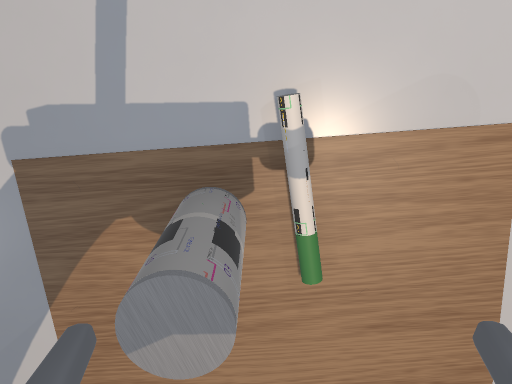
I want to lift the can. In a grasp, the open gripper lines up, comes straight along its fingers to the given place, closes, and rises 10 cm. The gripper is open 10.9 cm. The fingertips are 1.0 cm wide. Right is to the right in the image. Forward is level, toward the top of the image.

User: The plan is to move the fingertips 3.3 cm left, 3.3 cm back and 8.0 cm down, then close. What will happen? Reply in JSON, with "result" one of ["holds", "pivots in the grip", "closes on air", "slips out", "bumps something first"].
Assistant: {"result": "holds"}

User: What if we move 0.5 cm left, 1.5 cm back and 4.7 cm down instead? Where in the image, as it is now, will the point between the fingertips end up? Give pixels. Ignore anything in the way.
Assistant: (265, 290)

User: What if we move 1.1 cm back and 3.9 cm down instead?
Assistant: (277, 292)
